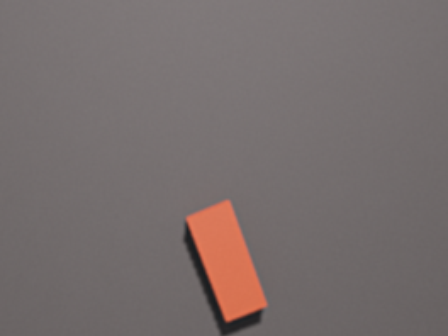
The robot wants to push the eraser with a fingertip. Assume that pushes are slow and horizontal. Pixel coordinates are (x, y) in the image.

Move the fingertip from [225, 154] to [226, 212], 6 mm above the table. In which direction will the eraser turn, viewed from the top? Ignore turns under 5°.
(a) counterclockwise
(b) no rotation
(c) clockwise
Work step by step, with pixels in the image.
In the image, it goes mostly down.
The center of mass is at [226, 261].
The push's line passes through the center of mass.
Pushing down, through the center of mass, slides it with almost no turn.
Answer: b
